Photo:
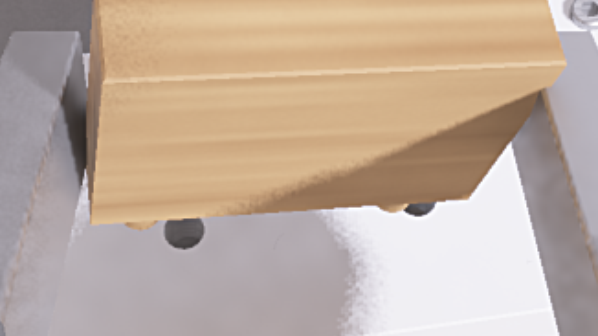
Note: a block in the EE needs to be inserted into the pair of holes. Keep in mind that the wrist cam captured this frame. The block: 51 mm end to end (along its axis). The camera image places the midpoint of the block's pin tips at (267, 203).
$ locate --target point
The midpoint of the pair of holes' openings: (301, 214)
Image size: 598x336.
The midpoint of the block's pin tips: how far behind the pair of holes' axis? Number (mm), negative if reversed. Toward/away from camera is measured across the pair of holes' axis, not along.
-4.9
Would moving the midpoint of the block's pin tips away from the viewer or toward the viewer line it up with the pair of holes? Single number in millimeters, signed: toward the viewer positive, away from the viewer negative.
-4.9
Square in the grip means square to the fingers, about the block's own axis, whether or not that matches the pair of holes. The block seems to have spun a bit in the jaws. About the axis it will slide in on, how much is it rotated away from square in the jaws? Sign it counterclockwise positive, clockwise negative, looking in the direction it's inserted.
9°
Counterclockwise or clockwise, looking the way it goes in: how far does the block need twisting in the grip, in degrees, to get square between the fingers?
clockwise, 9 degrees
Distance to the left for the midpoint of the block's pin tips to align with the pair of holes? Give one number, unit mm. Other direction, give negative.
-5.5
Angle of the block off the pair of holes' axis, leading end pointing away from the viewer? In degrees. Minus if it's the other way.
-1
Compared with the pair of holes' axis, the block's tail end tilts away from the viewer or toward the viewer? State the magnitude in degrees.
Away, 1°
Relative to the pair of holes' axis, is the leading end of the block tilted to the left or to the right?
Left
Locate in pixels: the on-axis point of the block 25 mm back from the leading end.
(296, 128)
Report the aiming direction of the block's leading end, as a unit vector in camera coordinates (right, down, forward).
[-0.18, 0.48, 0.86]
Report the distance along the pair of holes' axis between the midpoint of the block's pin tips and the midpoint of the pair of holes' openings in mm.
15.3 mm
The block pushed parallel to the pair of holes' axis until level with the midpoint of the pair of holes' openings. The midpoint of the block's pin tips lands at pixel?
(268, 241)
